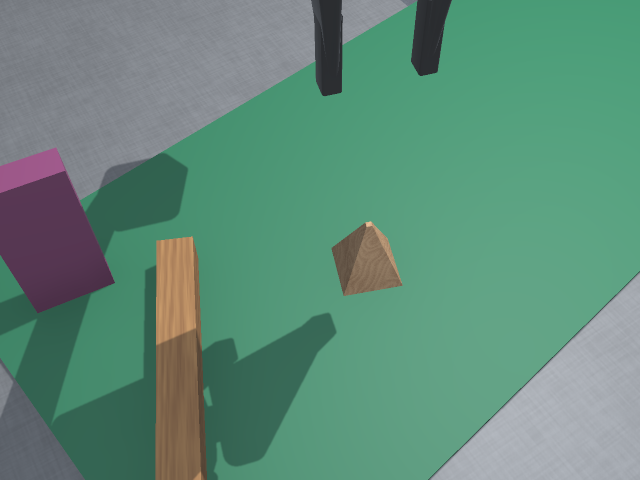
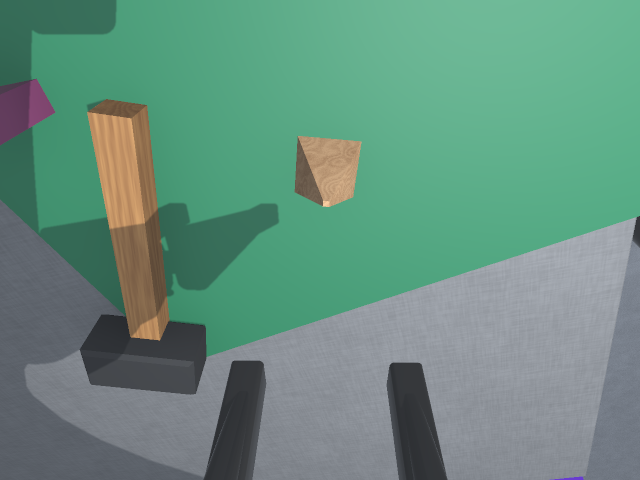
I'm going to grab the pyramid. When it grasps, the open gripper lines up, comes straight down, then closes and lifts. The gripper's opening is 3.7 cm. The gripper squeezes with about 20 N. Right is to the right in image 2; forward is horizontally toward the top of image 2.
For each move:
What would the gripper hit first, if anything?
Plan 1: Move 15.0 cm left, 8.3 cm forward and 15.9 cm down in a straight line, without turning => The table
